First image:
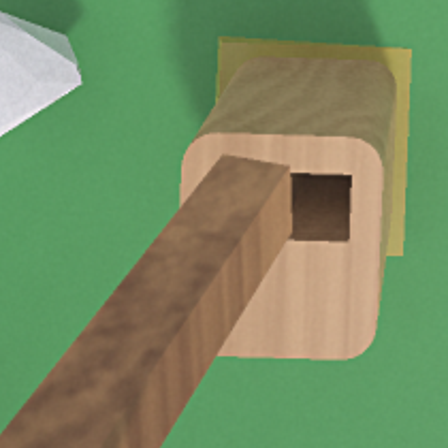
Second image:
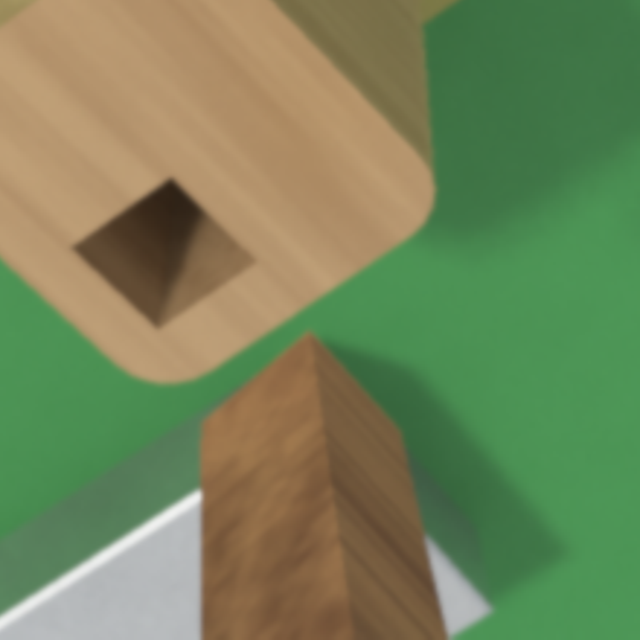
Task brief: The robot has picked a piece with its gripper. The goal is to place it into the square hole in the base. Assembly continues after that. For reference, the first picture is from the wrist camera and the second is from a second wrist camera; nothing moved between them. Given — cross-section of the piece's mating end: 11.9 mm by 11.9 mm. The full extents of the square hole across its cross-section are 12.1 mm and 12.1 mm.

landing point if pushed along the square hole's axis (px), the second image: (304, 288)
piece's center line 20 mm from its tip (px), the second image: (314, 536)
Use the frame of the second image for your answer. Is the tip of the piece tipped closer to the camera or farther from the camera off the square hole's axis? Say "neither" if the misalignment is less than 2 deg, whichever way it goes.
farther
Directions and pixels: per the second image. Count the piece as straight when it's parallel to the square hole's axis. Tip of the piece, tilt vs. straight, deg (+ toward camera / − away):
-19°
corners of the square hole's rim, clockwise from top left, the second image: (70, 247), (171, 176), (257, 261), (157, 330)
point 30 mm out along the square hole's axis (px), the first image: (288, 305)
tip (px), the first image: (257, 192)
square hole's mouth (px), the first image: (317, 207)
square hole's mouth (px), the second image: (164, 254)
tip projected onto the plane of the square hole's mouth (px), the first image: (278, 143)
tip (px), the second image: (301, 427)
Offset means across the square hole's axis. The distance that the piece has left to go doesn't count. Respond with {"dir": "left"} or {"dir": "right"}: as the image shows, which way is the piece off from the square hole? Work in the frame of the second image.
{"dir": "right"}
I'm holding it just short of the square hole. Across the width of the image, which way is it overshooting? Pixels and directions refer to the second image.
To the right.
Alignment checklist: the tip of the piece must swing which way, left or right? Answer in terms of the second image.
right
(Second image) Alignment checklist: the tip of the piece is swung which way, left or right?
left
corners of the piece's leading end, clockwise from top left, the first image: (222, 153), (290, 165), (292, 231), (225, 218)
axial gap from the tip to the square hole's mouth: 18.5 mm
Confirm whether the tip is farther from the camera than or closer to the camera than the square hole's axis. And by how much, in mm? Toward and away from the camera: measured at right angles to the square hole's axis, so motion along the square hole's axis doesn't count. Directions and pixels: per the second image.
2.9 mm farther
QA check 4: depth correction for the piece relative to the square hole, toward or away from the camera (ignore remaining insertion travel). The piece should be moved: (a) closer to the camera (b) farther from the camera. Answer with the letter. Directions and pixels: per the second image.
a
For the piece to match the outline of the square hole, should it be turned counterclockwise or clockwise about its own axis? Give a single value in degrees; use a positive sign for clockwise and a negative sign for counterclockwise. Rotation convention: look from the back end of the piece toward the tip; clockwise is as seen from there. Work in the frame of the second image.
0
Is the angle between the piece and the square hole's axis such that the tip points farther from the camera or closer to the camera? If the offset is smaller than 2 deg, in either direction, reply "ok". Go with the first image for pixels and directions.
closer
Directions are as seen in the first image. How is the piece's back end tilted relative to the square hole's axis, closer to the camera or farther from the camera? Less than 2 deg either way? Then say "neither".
farther
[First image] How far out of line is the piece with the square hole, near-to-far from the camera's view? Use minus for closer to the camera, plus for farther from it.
-8.4 mm
